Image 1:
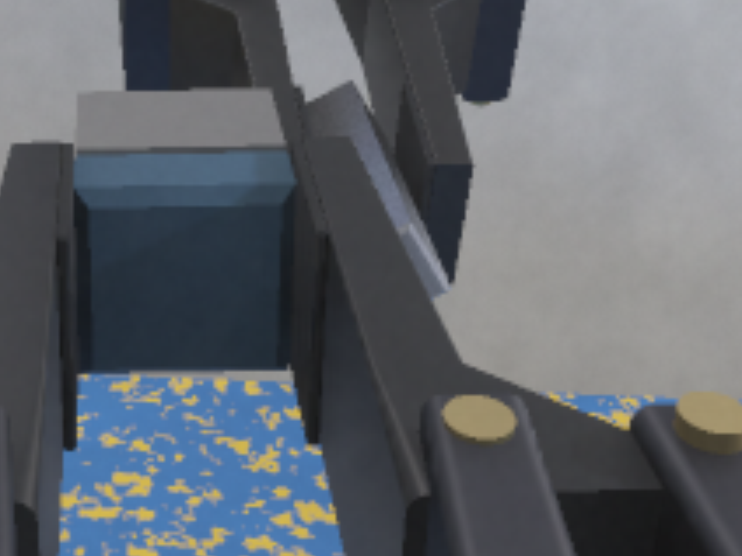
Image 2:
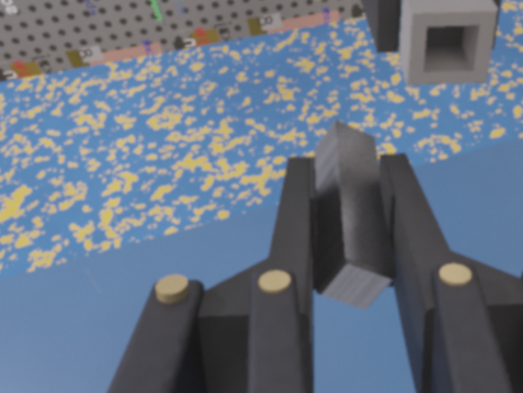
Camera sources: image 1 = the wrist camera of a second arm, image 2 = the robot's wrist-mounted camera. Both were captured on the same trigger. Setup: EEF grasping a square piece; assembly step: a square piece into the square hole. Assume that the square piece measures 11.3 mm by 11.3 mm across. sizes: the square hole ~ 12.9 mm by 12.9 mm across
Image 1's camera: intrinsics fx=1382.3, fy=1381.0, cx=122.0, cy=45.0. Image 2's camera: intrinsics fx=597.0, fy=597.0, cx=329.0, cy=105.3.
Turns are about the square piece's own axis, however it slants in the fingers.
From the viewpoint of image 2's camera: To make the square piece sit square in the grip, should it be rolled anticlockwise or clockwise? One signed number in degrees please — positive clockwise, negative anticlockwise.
-30

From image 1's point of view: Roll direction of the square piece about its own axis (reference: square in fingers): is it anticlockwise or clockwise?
anticlockwise

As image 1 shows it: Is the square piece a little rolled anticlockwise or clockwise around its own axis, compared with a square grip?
anticlockwise
